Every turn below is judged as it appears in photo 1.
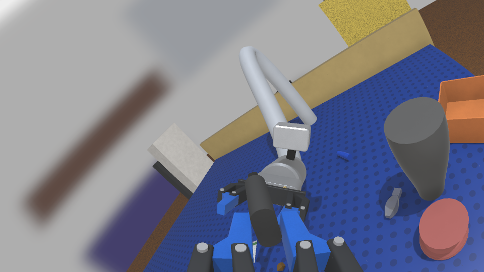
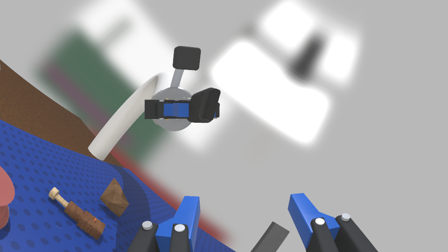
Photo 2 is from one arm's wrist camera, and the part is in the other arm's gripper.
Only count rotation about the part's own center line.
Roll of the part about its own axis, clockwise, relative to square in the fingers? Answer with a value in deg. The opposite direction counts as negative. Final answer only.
-17.2
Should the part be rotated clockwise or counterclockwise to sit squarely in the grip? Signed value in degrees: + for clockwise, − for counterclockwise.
17.2
